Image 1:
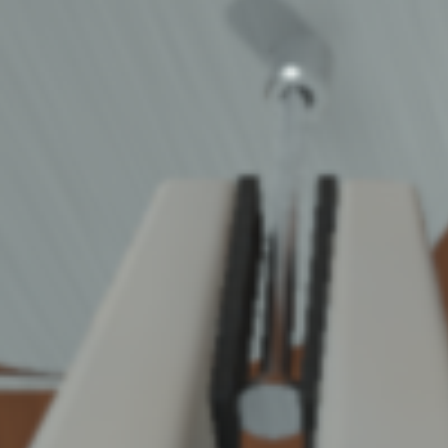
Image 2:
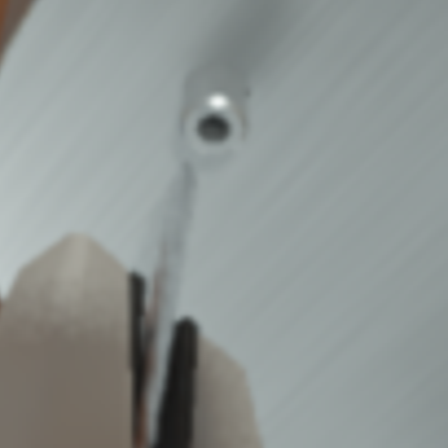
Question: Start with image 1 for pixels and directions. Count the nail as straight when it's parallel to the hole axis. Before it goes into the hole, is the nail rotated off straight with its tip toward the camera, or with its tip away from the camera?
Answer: It's rotated with its tip away from the camera.
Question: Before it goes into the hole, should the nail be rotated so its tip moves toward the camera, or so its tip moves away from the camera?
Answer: It should be rotated so its tip moves toward the camera.
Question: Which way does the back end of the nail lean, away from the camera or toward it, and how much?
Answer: Toward the camera, 3 degrees.
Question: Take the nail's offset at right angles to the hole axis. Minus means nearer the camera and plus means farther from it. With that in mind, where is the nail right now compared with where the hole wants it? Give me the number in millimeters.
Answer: -2.6 mm
